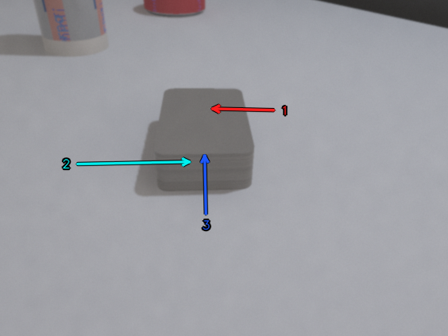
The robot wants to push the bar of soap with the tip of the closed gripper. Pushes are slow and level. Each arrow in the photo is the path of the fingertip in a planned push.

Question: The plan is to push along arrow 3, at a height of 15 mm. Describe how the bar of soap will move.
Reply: It slides along with almost no turn.

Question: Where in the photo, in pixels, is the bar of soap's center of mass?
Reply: (204, 133)

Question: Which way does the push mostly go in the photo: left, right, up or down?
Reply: up

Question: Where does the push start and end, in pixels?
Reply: From (205, 213) to (204, 155)
